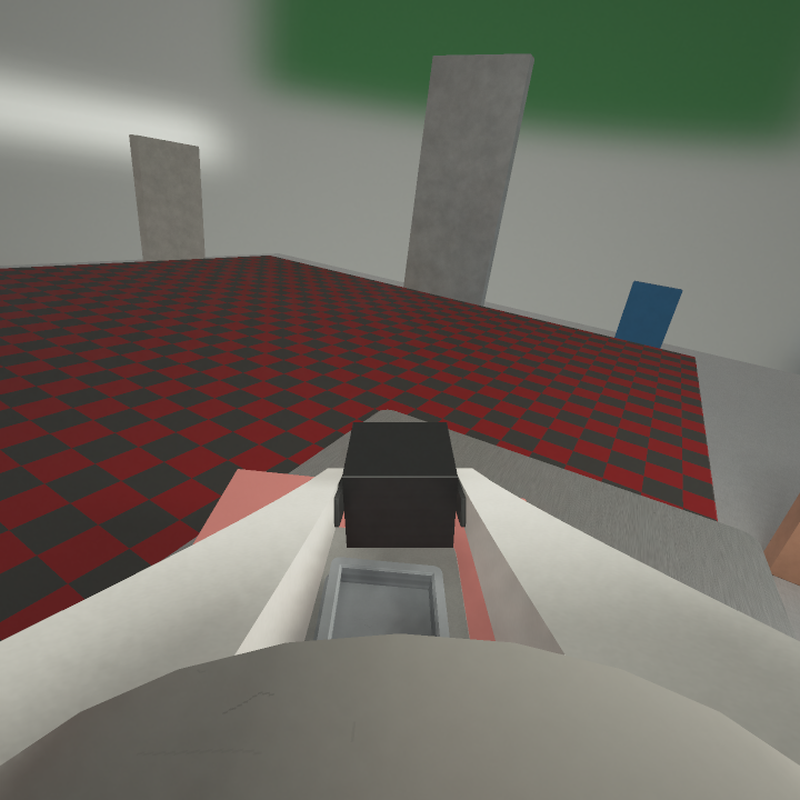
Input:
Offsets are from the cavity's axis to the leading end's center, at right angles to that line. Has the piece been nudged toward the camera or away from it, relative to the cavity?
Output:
Toward it
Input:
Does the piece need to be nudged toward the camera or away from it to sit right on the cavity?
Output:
Away from it
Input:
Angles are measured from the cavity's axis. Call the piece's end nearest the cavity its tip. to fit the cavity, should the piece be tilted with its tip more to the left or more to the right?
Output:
left
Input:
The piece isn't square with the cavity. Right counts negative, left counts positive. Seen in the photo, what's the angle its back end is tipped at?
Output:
7°
